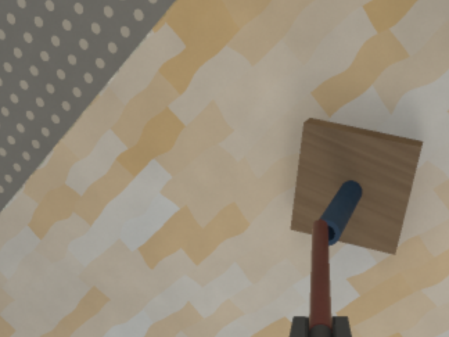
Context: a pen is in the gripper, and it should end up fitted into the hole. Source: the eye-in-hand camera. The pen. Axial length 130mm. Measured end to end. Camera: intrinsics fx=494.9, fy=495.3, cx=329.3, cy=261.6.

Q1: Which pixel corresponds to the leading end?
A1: x=320, y=219
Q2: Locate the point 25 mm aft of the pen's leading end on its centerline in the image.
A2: x=320, y=236
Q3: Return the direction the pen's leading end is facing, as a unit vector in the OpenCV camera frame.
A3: [-0.02, -0.45, 0.89]
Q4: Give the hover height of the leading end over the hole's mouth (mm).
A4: 1.8
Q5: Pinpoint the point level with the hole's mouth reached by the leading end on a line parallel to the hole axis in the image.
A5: x=320, y=217
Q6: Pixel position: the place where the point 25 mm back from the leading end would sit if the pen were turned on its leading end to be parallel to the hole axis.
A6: x=308, y=235
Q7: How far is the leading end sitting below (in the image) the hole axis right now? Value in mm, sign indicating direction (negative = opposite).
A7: -9.5
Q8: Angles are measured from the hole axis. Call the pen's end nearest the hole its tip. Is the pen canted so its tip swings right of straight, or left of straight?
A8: Left
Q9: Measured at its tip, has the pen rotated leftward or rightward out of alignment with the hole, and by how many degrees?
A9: Leftward, 14°
